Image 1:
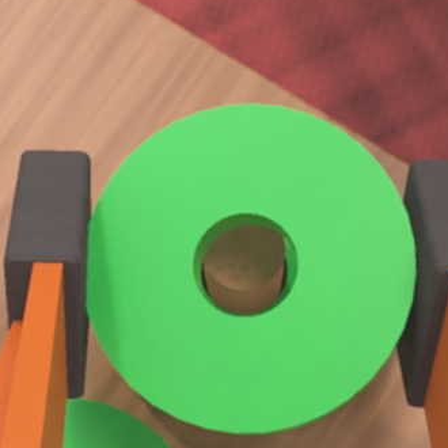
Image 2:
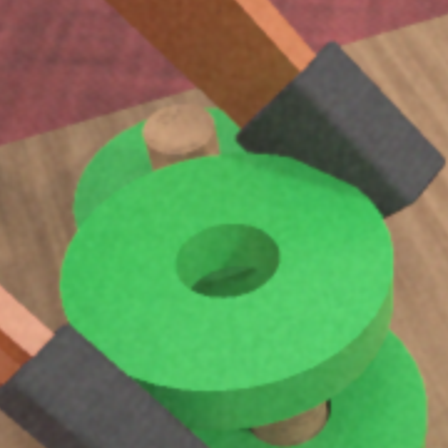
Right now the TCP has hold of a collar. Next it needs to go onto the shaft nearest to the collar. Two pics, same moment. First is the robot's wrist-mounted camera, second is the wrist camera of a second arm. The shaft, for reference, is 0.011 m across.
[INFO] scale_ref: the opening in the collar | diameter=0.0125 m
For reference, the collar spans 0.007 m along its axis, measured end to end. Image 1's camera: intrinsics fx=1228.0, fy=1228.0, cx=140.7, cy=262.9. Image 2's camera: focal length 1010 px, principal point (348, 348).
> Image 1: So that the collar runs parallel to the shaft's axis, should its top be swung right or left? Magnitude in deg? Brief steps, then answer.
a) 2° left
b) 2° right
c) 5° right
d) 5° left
Lower end at (250, 274)
10 mm back along its center line: (243, 261)
If it were straight, that would be at (250, 256)
The difference has a component of 7.7 px left
At about 8.67 px/mm, that's 7.7 / 8.67 = 0.9 mm
Its top leans asin(0.9 / 10) = 5° that way, so its lower end points right
Answer: c
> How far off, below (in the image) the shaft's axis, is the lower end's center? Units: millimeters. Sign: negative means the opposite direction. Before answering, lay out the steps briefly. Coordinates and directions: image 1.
Lower end at (250, 274), shaft at (243, 249)
Gap along the axis ≈ 8.2 mm
Pushed straight on, it lands at (250, 287)
Its miss has a component of 38.0 px down in the image
Scale that way ≈ 7.48 px/mm
Offset = 38.0 / 7.48 = 5.1 mm
Answer: 5.1
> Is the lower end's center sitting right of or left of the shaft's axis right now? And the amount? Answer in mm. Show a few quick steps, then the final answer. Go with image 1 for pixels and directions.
Lower end at (250, 274), shaft at (243, 249)
Gap along the axis ≈ 8.2 mm
Pushed straight on, it lands at (250, 287)
Its miss has a component of 6.1 px right
Scale that way ≈ 7.68 px/mm
Offset = 6.1 / 7.68 = 0.8 mm
Answer: 0.8 mm right
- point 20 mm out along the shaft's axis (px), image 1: (243, 210)
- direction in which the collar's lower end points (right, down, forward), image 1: [0.17, 0.16, 0.97]
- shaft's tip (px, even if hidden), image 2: (277, 353)
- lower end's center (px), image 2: (234, 302)
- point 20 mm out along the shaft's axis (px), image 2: (261, 253)
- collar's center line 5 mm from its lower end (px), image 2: (230, 273)
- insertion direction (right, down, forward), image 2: [0.04, 0.57, 0.82]
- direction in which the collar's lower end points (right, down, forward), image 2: [0.03, 0.64, 0.76]
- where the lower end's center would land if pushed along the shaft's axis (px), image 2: (242, 340)
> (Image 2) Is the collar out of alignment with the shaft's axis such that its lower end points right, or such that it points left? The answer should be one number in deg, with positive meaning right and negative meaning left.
-2
